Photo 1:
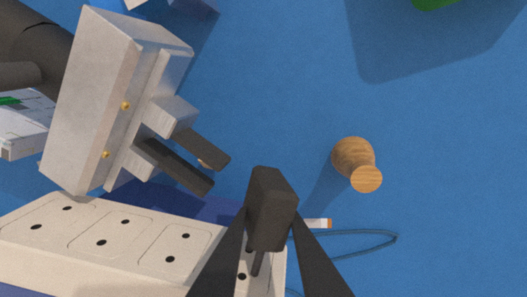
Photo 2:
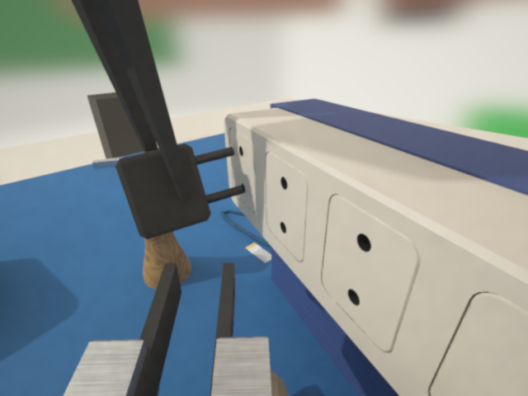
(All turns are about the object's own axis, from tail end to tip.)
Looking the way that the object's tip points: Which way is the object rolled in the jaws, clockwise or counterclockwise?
counterclockwise
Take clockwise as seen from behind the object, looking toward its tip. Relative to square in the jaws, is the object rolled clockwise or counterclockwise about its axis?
counterclockwise
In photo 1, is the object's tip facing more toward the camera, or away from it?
away
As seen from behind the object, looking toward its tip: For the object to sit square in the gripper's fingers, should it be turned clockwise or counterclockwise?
clockwise
